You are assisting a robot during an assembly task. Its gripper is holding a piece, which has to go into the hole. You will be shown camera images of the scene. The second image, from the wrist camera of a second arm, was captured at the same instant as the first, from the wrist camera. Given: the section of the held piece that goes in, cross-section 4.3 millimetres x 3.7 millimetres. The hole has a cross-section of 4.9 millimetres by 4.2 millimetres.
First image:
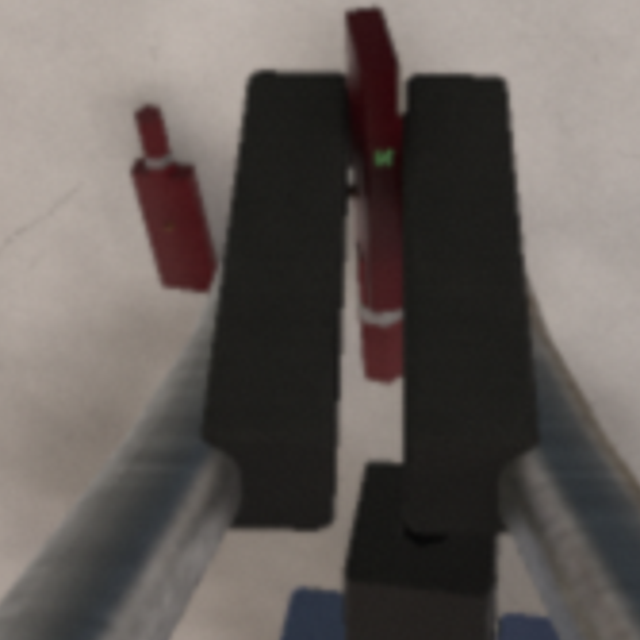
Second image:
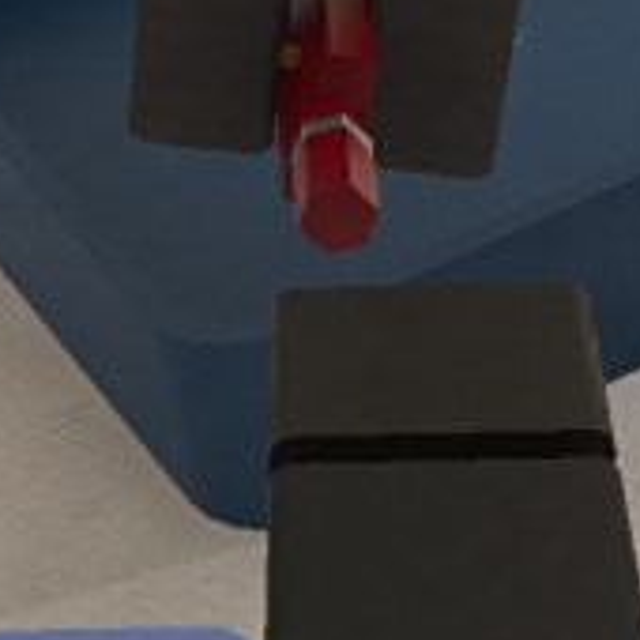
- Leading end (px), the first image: (384, 368)
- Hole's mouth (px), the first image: (425, 525)
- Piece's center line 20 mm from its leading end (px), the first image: (377, 183)
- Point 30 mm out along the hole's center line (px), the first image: (430, 284)
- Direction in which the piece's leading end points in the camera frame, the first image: [0.02, 0.85, 0.53]
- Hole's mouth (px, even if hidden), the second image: (431, 425)
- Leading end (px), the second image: (338, 219)
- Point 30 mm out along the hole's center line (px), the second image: (409, 119)
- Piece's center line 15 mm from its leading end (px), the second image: (326, 98)
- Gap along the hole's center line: 19.5 mm
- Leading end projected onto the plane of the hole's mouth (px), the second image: (342, 432)
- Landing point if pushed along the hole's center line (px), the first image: (384, 518)

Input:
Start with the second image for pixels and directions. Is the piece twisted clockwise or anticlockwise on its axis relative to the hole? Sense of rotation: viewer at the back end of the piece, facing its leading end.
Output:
Anticlockwise

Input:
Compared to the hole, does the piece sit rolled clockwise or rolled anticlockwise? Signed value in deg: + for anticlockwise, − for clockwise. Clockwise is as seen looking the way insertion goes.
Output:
18.0

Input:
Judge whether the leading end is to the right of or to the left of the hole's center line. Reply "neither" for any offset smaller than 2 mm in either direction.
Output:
Left

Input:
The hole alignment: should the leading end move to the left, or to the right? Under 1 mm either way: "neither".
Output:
Right

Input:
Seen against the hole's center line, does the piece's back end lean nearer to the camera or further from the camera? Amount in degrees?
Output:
1.9° further

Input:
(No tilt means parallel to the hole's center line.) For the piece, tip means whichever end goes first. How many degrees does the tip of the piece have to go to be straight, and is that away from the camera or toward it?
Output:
1.9°, away from the camera

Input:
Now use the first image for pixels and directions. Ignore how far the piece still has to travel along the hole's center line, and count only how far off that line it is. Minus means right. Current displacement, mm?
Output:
3.8 mm
